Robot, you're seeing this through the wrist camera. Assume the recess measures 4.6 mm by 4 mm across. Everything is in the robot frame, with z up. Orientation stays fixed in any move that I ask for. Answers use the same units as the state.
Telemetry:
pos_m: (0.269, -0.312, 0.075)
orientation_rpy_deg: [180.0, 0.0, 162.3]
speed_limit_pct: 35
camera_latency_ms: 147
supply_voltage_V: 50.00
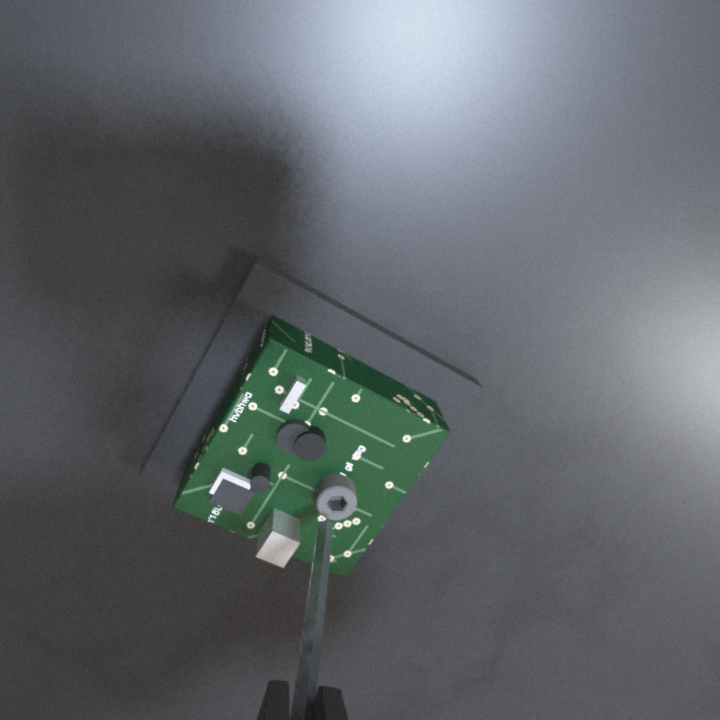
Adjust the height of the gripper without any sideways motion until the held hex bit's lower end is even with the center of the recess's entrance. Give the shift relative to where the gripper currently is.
(0.000, 0.000, -0.004)
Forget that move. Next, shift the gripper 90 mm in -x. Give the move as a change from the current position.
(-0.090, 0.000, 0.000)
